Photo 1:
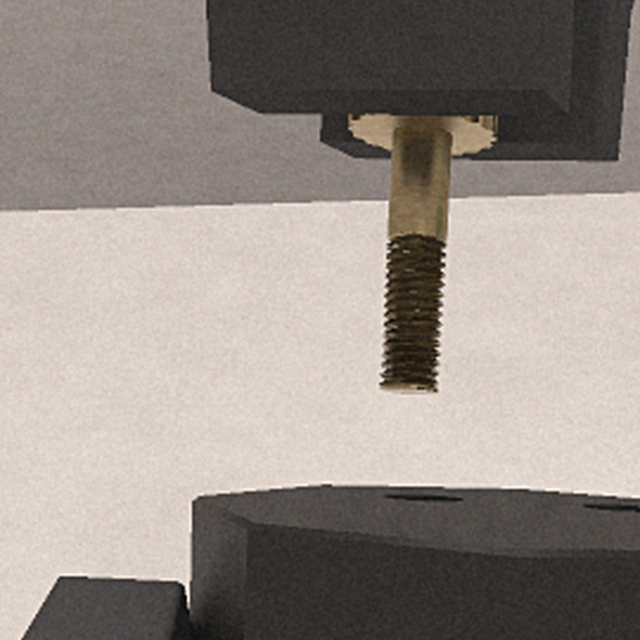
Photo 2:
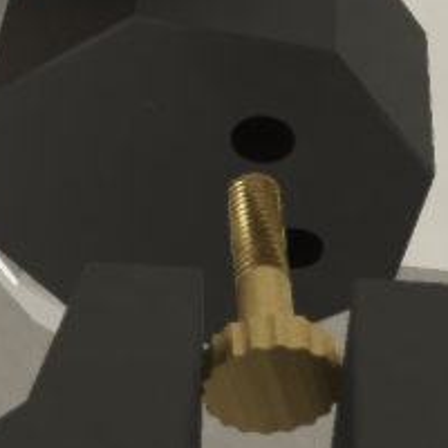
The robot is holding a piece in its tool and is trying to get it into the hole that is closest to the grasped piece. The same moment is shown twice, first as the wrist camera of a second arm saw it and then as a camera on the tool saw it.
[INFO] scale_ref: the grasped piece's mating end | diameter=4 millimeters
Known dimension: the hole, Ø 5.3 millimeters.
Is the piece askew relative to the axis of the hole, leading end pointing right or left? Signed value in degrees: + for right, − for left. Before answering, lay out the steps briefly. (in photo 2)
Leading end at [253, 190]
10 mm back along its center line: [262, 286]
If it were straight, that would be at [246, 289]
The difference has a component of 16.1 px right
At about 14.08 px/mm, that's 16.1 / 14.08 = 1.1 mm
Its tail end leans asin(1.1 / 10) = 6° that way, so its leading end points left
So: -6

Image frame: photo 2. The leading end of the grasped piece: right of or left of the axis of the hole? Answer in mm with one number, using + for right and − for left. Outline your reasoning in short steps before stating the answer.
Leading end at [253, 190], hole at [262, 140]
Gap along the axis ≈ 6.9 mm
Pushed straight in, it lands at [257, 129]
Its miss has a component of 6.3 px left
Scale that way ≈ 12.53 px/mm
Offset = 6.3 / 12.53 = 0.5 mm
So: -0.5

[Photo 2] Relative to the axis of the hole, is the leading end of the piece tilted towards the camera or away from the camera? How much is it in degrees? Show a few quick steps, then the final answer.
If it were straight, the piece would be seen about 45° from end-on
It's seen about 44° from end-on
Its tail end leans 45 - 44 = 1° towards the camera, so its leading end points away from the camera
So: 1° away

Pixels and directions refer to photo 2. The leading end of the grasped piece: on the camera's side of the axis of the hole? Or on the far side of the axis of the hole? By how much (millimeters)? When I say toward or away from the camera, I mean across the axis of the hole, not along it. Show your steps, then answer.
Photo 2: leading end at [253, 190], hole at [262, 140]
Photo 1: leading end at [409, 391], hole at [423, 497]
Let g be the gap along the axis, d the offset away from photo 2's camera, and s the offset to the right in photo 2
s ≈ -0.5 mm
In photo 2 it looks 3.9 mm out along the axis: 0.68 g + 0.74 d = 3.9
In photo 1 it looks 6.9 mm out along the axis: 1.0 g - 0.03 d + 0.08 s = 6.9
Solving: g = 6.9 mm, d = -1.1 mm
So: 1.1 mm to the camera's side

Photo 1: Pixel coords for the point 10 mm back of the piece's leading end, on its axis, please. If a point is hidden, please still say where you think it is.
[417, 237]

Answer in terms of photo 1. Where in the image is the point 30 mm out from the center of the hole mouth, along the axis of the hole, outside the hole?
[443, 25]

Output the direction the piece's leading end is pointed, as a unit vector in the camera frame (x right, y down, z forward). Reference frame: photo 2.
[-0.11, -0.72, 0.69]

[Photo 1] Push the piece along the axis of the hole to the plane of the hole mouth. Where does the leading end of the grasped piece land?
[404, 497]

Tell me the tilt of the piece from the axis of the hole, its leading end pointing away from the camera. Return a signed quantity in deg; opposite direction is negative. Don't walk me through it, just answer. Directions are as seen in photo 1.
-7

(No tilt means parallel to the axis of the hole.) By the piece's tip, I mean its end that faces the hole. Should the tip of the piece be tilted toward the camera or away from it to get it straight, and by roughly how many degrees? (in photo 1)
Away from the camera, 7°
